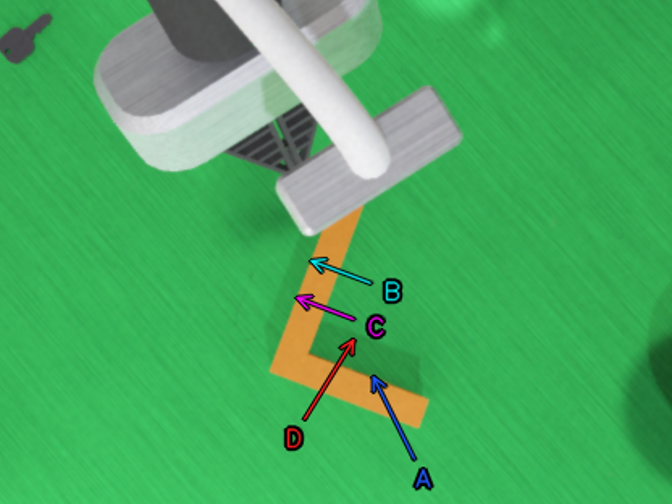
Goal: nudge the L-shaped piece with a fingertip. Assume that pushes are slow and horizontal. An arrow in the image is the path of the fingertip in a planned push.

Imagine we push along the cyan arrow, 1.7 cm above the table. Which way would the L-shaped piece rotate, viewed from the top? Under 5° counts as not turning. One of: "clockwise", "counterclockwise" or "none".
counterclockwise

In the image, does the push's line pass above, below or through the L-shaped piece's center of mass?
Above it

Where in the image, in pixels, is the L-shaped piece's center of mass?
(336, 315)

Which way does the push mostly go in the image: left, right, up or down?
left
